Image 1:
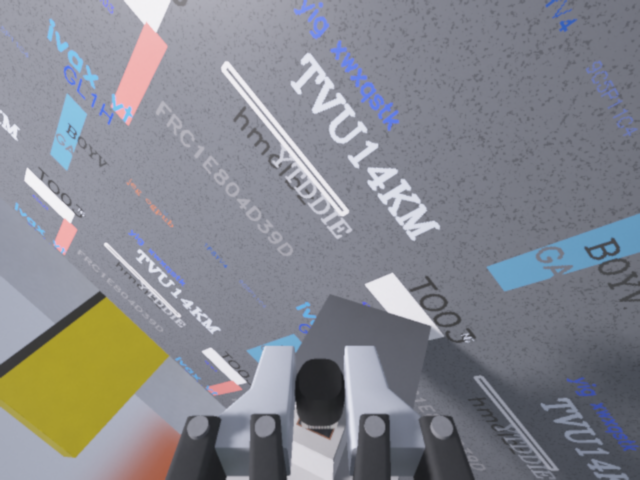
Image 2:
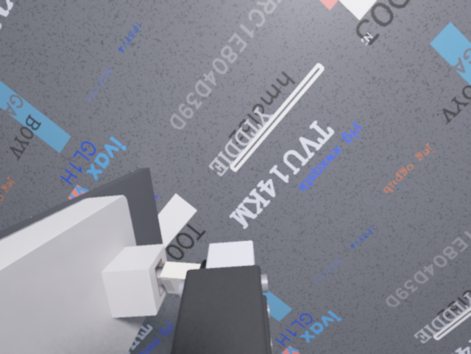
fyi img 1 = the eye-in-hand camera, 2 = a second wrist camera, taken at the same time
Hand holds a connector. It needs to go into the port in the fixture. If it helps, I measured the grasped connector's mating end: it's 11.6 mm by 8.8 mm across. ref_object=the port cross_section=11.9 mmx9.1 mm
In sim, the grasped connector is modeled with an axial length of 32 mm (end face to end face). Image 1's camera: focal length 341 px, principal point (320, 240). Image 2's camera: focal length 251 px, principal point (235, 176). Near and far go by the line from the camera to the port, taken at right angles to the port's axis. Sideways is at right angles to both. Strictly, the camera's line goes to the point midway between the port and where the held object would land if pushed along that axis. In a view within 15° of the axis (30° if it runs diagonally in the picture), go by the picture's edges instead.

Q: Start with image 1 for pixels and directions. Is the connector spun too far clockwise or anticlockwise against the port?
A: anticlockwise
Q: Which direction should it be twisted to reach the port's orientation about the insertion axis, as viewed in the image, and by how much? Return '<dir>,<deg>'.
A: clockwise,24
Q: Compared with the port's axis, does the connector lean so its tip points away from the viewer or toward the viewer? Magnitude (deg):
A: 9 deg away
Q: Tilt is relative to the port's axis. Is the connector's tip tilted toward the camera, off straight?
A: No.
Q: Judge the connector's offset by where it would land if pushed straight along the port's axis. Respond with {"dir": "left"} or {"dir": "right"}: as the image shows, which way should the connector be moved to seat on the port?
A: {"dir": "left"}
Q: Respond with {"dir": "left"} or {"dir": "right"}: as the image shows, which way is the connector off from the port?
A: {"dir": "right"}
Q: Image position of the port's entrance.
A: (317, 421)
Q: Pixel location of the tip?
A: (319, 418)
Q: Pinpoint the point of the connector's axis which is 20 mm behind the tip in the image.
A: (319, 395)
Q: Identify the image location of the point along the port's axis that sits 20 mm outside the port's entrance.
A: (317, 389)
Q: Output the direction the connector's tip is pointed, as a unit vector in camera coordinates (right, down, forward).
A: [-0.01, 0.71, 0.71]
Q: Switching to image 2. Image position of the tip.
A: (166, 277)
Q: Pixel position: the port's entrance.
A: (160, 277)
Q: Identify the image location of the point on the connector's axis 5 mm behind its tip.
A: (178, 278)
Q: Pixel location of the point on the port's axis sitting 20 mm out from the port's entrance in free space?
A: (209, 273)
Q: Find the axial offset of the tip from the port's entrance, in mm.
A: 2.1
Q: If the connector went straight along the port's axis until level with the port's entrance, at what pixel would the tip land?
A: (161, 277)
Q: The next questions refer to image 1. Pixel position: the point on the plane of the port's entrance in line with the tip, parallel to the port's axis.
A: (319, 421)
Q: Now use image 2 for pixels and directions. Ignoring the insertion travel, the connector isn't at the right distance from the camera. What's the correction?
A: Bring it closer to the camera.
